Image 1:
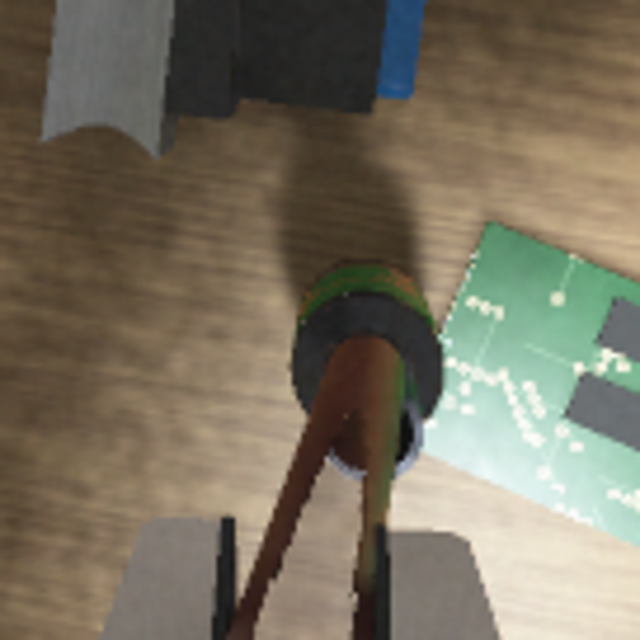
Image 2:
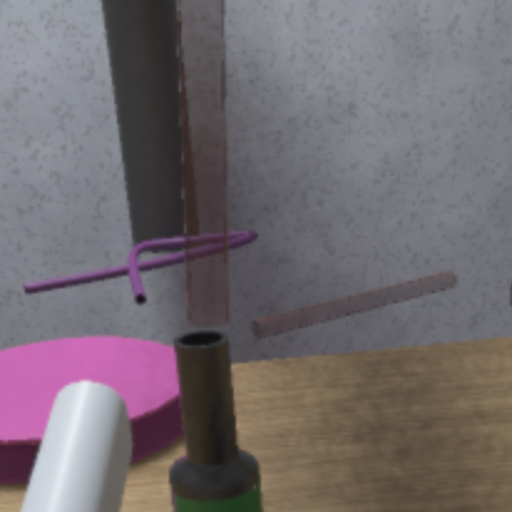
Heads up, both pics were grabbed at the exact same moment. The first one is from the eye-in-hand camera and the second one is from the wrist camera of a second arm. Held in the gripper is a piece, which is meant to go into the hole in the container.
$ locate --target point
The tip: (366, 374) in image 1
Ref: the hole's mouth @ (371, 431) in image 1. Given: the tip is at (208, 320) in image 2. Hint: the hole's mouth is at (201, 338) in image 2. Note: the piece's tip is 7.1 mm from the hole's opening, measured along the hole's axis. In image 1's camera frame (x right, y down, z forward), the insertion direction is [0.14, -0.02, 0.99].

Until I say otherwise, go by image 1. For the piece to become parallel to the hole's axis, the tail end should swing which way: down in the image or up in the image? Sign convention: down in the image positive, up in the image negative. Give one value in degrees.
0
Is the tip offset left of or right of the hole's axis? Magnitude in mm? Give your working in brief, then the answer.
Tip at (366, 374), hole at (371, 431)
Gap along the axis ≈ 7.1 mm
Pushed straight in, it lands at (365, 361)
Its miss has a component of 5.9 px left
Scale that way ≈ 7.85 px/mm
Offset = 5.9 / 7.85 = 0.8 mm
=> left, 0.8 mm
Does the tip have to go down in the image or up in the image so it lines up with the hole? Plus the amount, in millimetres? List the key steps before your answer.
Tip at (366, 374), hole at (371, 431)
Gap along the axis ≈ 7.1 mm
Pushed straight in, it lands at (365, 361)
Its miss has a component of 70.0 px up in the image
Scale that way ≈ 7.71 px/mm
Offset = 70.0 / 7.71 = 9.1 mm
=> down, 9.1 mm
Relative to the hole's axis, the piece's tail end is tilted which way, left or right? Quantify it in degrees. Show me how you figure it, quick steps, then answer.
Tip at (366, 374)
50 mm back along its center line: (336, 496)
If it were straight, that would be at (373, 499)
The difference has a component of 37.5 px left
At about 11.15 px/mm, that's 37.5 / 11.15 = 3.4 mm
Its tail end leans asin(3.4 / 50) = 4° that way, so its tip points right
=> left, 4°
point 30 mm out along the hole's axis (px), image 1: (375, 505)
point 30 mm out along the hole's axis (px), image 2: (188, 213)
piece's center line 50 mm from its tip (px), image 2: (202, 87)
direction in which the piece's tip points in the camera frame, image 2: [0.00, 0.91, 0.40]
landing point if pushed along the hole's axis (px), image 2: (211, 350)
